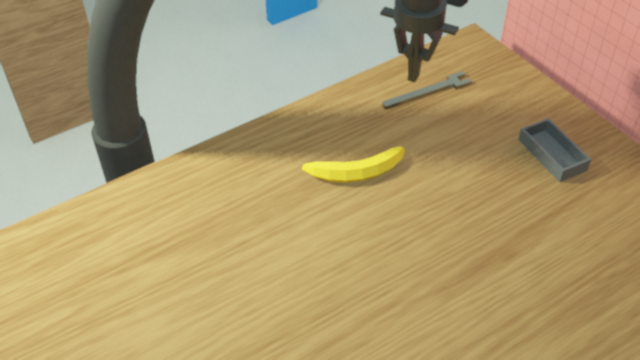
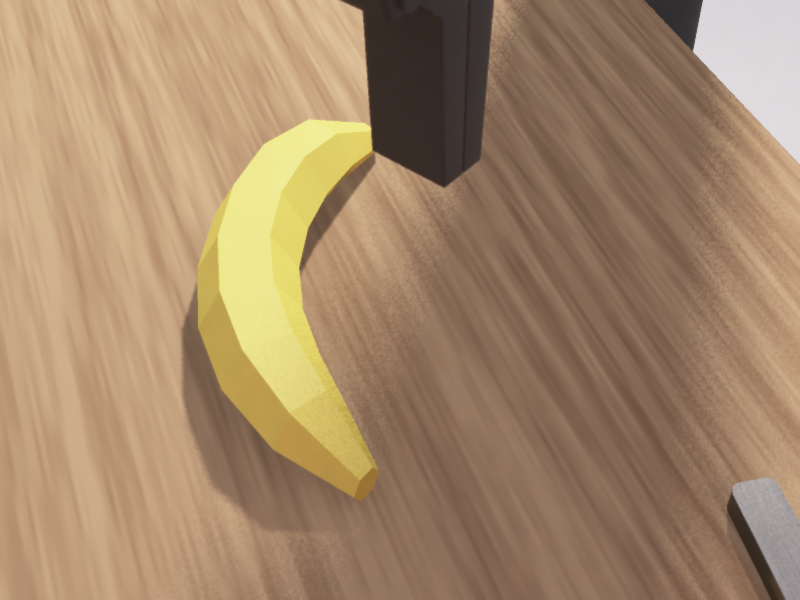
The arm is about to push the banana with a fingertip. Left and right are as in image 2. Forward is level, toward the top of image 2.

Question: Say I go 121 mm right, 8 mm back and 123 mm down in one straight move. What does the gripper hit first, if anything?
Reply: Nothing
